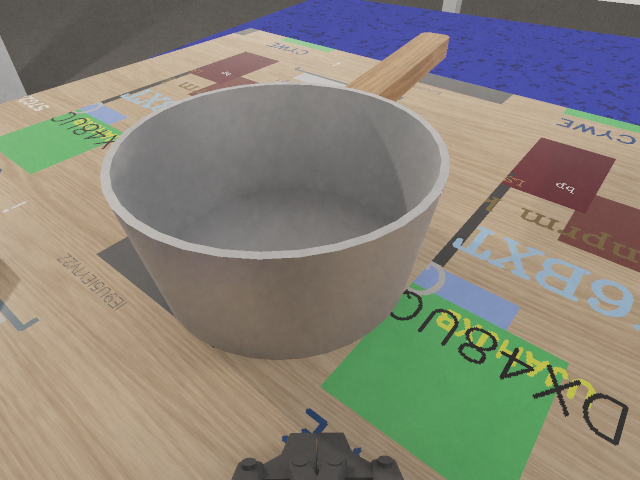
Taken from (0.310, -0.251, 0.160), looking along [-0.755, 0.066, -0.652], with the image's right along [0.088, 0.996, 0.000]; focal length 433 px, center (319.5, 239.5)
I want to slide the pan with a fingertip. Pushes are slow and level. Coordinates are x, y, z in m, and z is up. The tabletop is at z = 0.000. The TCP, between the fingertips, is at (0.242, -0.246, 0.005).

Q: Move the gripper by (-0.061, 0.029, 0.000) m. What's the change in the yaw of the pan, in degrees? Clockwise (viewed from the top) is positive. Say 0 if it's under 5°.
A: -11

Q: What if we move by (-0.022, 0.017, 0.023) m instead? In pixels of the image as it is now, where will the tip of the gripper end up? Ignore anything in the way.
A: (360, 352)

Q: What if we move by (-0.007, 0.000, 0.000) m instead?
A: (315, 427)

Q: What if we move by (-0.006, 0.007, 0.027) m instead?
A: (336, 390)

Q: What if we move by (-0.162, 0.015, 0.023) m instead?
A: (318, 156)
